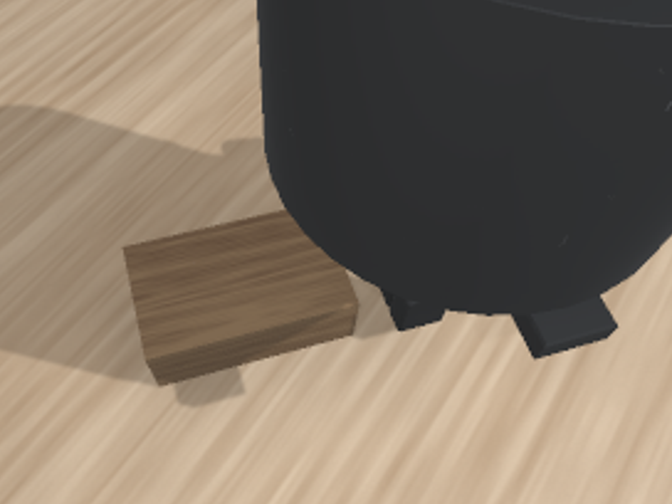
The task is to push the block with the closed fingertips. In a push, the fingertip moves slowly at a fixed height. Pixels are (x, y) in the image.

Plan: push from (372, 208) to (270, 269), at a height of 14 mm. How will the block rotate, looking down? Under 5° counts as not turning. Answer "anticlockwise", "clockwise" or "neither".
neither
